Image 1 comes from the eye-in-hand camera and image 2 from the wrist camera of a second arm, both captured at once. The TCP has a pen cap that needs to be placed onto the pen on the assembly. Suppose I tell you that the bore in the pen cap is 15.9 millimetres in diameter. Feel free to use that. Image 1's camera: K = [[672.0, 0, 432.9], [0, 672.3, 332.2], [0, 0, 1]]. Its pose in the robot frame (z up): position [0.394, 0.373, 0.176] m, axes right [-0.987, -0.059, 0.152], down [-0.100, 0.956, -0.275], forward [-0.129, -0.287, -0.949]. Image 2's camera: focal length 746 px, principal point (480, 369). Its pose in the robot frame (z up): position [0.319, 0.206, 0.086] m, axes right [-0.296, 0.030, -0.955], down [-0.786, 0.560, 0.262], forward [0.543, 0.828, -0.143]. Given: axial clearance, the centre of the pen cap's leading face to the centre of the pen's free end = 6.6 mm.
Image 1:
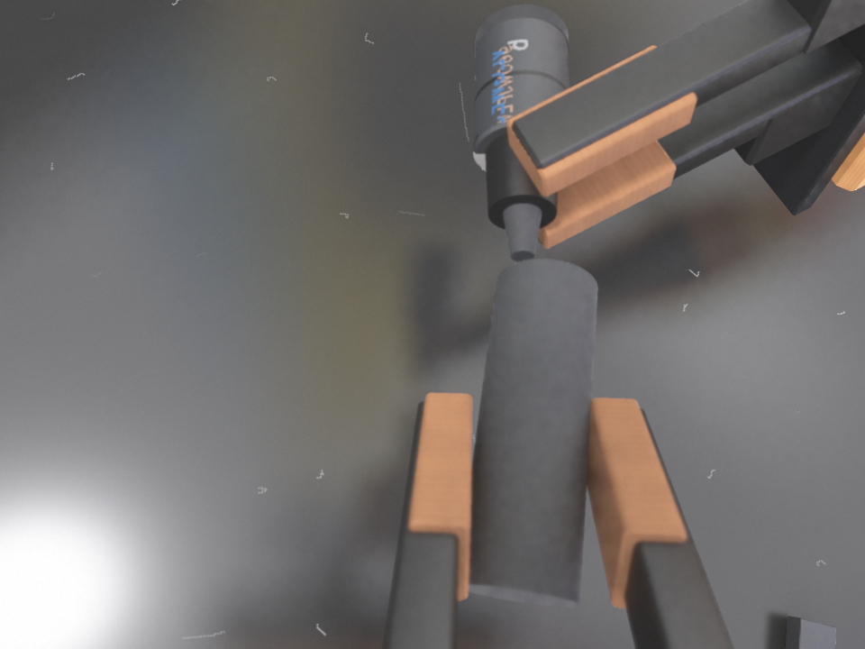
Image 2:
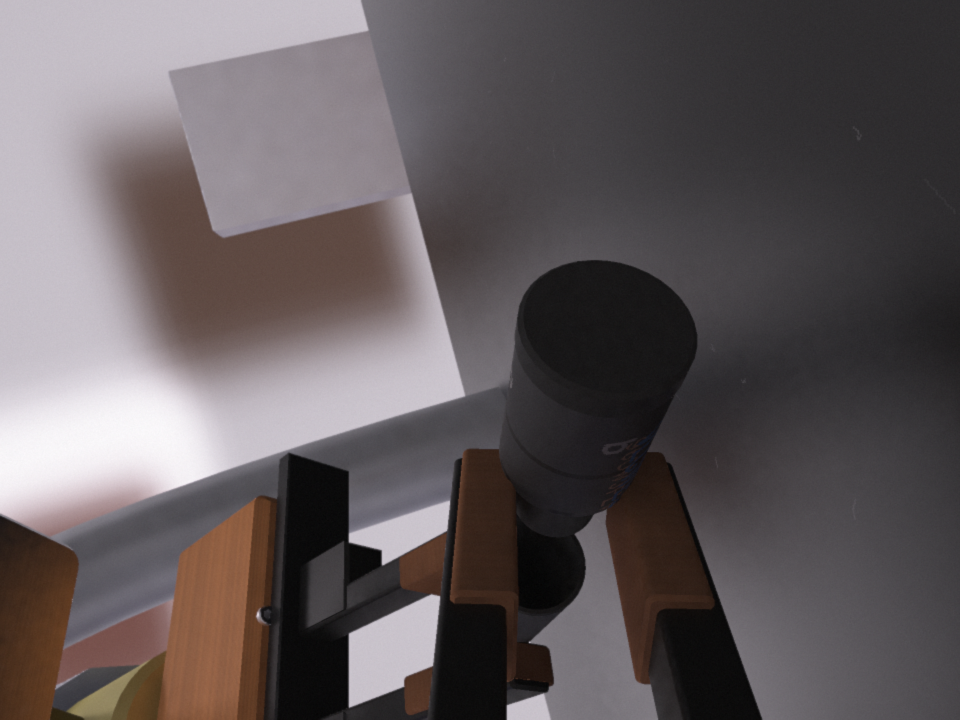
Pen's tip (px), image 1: (522, 256)
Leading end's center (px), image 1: (546, 285)
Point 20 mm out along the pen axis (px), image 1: (523, 358)
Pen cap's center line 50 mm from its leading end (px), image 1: (518, 579)
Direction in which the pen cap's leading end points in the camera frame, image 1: [0.15, -0.89, 0.43]
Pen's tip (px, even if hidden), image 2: (546, 522)
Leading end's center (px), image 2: (534, 561)
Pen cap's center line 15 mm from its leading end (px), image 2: (518, 583)
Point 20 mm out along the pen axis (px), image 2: (532, 566)
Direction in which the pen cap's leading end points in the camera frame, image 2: [0.14, -0.49, -0.86]
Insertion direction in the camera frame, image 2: [0.06, -0.58, -0.81]
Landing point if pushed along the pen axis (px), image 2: (539, 546)
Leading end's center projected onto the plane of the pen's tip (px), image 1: (545, 252)
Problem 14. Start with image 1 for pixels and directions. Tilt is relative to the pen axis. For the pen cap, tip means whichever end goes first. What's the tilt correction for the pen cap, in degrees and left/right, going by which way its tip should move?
6° left
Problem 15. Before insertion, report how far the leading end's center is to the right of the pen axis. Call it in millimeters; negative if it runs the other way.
4.2
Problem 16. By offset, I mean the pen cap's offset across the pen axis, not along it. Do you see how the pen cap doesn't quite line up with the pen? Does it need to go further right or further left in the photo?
It needs to go further left.
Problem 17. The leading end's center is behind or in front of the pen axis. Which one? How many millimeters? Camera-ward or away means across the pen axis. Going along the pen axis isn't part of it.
In front, 1.3 mm
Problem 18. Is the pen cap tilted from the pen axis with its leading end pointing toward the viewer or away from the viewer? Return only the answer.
Away
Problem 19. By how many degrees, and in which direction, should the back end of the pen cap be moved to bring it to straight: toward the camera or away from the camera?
5°, away from the camera
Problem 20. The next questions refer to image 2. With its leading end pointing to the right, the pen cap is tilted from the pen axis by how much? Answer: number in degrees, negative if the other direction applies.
6
